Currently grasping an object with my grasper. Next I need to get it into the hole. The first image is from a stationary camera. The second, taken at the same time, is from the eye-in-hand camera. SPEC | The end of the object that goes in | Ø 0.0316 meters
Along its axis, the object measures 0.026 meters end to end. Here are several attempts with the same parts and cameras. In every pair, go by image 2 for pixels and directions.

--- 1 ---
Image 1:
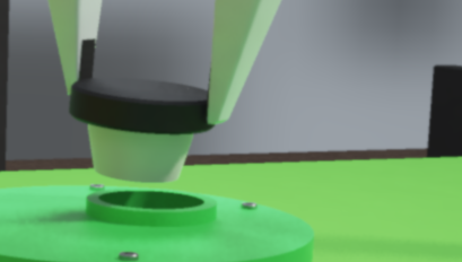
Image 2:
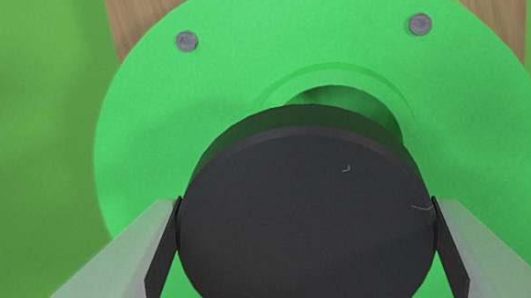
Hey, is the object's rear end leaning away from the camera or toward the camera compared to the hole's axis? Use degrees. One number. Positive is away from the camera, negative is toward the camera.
0.6
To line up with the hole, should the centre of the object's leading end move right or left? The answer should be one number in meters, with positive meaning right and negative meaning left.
0.0062
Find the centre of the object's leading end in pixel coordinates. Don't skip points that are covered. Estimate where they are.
[306, 159]
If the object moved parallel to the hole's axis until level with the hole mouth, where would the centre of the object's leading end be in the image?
[308, 143]

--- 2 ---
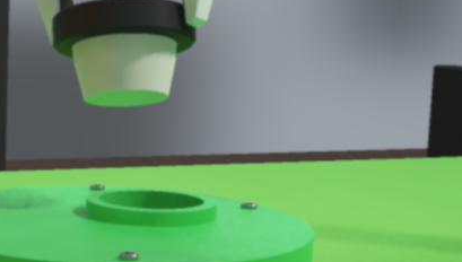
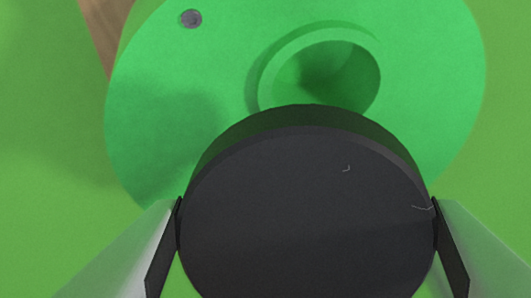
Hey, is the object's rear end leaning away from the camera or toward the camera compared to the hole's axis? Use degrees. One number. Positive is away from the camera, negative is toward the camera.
-15.5
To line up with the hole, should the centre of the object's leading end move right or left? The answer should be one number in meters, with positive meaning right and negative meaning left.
0.0110
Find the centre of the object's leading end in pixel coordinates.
[306, 159]
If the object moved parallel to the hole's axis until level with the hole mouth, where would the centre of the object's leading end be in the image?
[282, 83]
